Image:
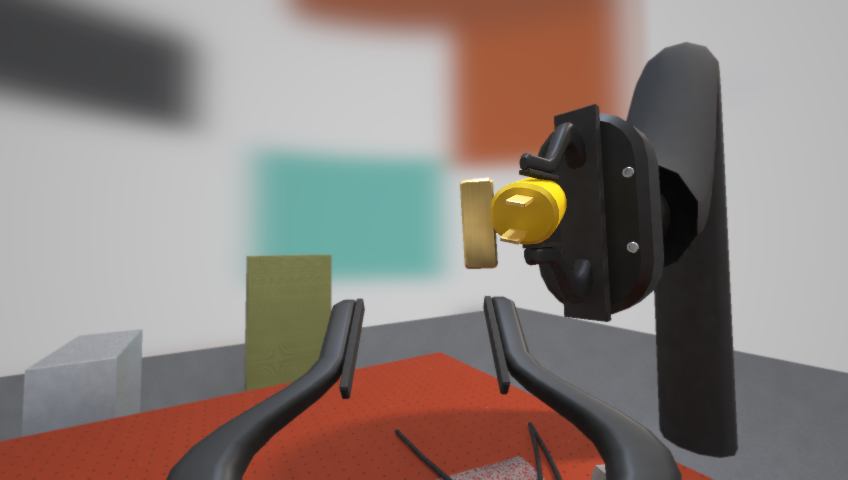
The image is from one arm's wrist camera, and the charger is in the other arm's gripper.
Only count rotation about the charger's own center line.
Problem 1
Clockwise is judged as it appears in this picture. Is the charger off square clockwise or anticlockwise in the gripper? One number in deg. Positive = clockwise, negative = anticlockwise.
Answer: 15.0

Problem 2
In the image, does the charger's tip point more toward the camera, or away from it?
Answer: toward

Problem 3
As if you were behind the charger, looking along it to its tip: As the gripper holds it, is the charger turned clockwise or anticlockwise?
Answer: anticlockwise
